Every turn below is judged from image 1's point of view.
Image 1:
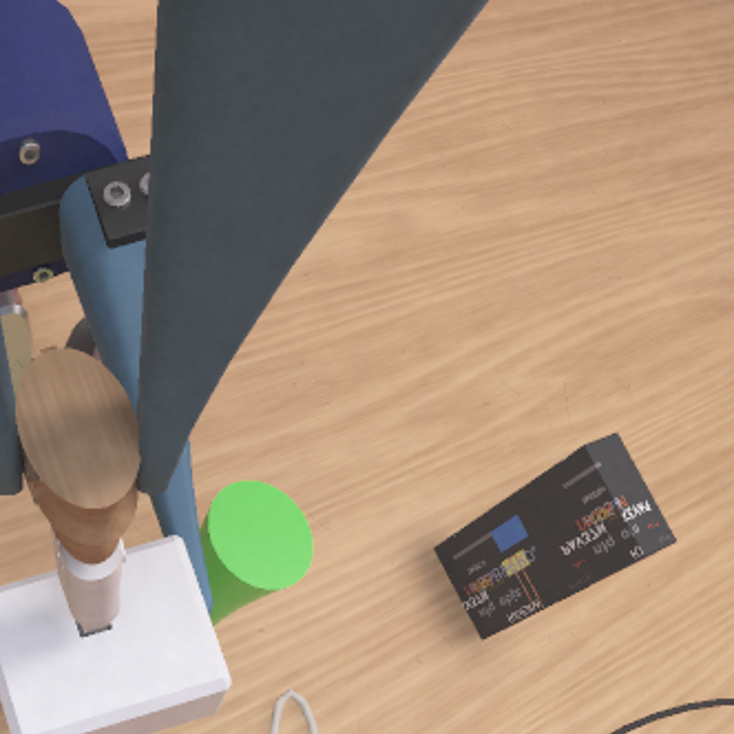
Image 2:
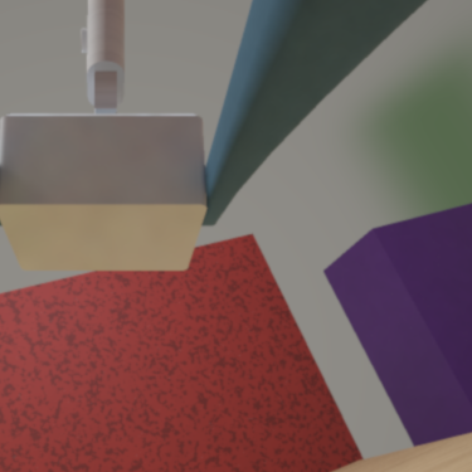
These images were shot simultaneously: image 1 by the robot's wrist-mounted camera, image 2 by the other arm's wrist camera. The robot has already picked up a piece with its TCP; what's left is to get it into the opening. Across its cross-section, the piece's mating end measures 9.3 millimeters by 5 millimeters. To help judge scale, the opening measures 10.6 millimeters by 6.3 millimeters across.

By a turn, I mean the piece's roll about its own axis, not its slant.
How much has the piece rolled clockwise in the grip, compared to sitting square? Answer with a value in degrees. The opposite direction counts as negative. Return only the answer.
-18
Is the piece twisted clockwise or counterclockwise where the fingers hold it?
Counterclockwise
